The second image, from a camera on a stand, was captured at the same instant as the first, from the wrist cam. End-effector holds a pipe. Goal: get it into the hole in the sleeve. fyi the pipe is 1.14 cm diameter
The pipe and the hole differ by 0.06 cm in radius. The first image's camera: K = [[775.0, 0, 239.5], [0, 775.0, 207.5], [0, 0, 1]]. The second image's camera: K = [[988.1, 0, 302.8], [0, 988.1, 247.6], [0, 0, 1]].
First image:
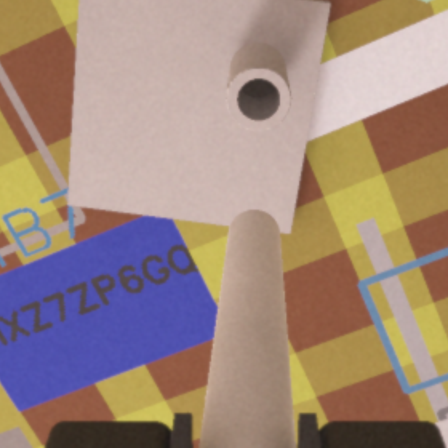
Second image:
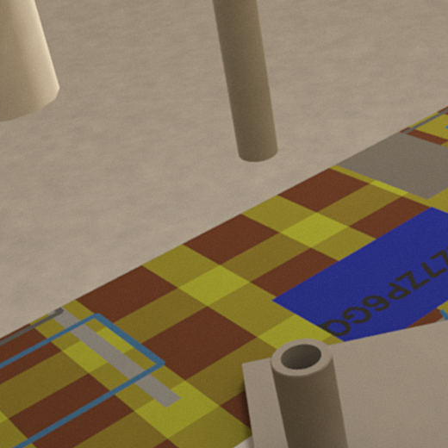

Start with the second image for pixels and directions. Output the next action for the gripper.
Swing the pipe's tail end 6° further from the camera, pivoting on its leading end. Shift the pipe 1 mm to the right and 15 mm nearer to the camera. Then slide it straight in.
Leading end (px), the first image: (254, 234)
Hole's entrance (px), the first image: (258, 99)
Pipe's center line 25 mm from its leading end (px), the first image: (252, 274)
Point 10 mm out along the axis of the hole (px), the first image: (259, 108)
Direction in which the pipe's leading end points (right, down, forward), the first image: [0.03, -0.27, 0.96]
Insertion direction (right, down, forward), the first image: [0.01, -0.37, 0.93]
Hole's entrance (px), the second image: (301, 356)
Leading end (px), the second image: (258, 151)
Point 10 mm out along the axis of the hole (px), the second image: (295, 330)
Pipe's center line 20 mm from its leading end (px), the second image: (248, 88)
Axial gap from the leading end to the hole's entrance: 63 mm
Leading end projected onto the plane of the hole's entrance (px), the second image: (292, 329)
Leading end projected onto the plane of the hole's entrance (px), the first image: (253, 148)

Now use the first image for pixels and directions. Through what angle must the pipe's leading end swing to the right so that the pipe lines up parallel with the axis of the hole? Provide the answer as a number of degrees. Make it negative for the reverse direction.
-1
